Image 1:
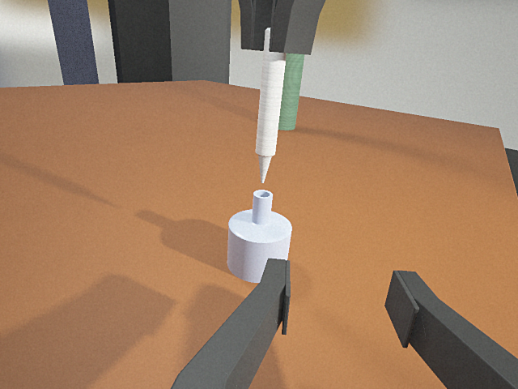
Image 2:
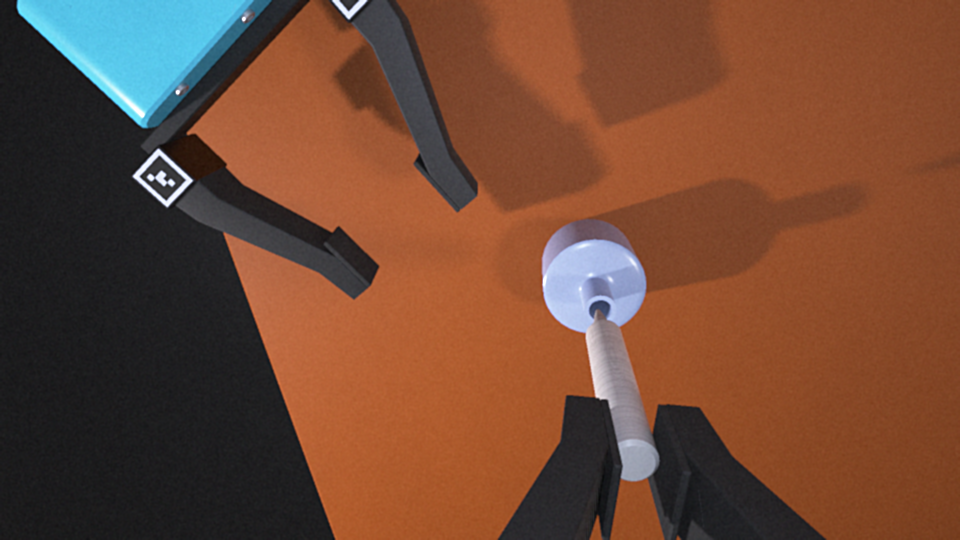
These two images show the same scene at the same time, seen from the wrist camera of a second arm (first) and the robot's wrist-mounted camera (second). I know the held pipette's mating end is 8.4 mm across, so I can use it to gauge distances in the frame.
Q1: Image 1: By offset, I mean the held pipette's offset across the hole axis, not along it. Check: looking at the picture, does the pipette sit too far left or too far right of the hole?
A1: Too far left

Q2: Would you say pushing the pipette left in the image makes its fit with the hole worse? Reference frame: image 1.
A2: Yes

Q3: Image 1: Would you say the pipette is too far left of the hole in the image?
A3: Yes

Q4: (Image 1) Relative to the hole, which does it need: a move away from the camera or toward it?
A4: away

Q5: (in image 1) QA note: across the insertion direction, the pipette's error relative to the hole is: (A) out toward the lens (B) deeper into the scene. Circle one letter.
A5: A
